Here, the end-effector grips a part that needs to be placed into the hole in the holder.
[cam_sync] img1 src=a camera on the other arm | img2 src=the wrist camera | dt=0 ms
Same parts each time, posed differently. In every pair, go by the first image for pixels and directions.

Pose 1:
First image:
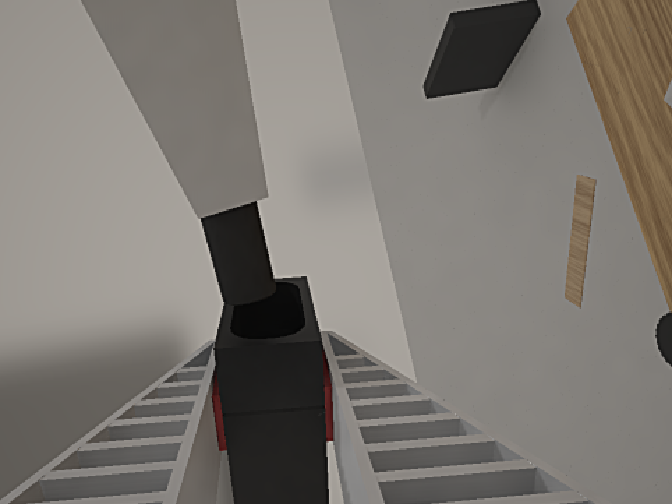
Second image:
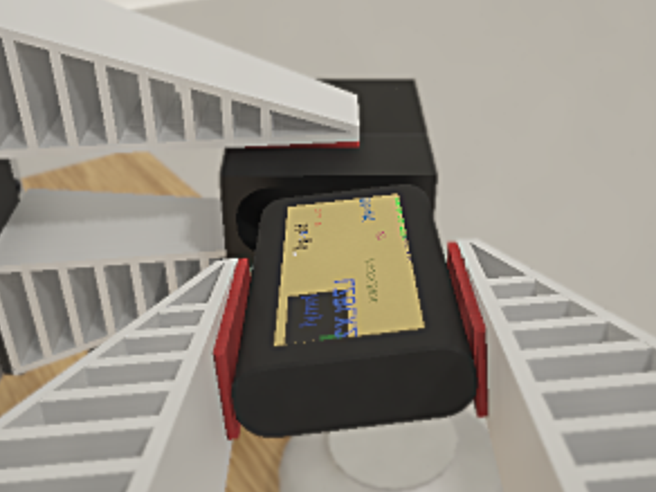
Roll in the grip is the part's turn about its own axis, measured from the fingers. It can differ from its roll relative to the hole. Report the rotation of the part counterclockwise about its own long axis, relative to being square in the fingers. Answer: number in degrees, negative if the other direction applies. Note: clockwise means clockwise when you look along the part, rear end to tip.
+2
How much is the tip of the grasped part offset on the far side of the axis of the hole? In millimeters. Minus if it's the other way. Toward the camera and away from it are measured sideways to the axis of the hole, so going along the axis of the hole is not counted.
+3.9
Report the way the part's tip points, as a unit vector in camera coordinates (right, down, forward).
[0.19, 0.91, 0.36]

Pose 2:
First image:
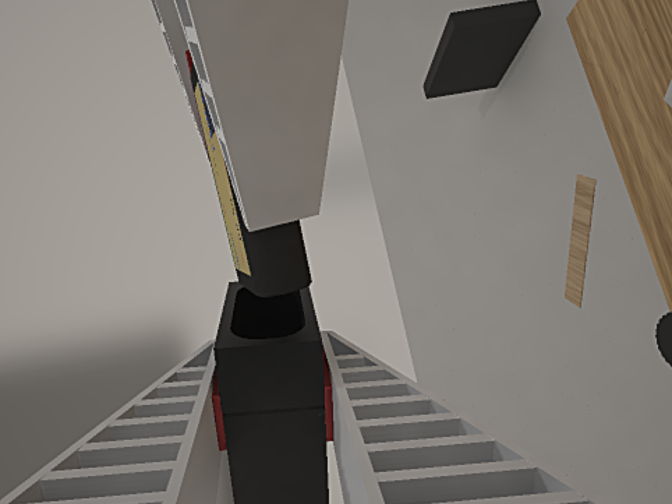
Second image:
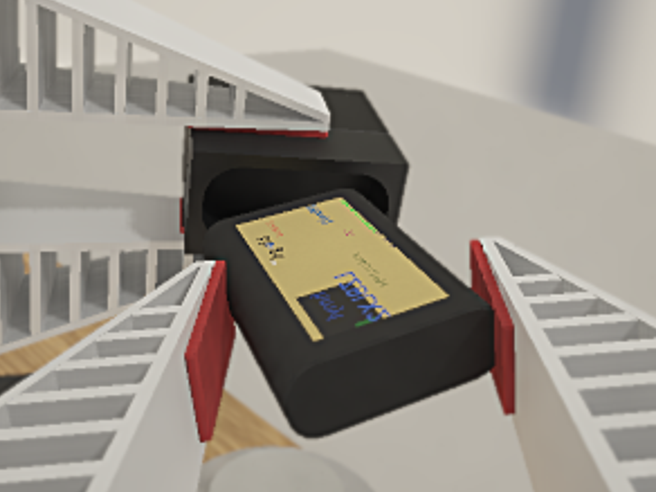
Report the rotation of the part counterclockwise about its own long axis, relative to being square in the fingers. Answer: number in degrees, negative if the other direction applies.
+2
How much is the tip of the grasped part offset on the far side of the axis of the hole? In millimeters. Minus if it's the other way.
-3.2
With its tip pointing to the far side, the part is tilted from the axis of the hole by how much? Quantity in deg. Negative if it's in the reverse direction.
-10
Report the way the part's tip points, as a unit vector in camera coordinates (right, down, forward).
[0.20, 0.96, 0.20]
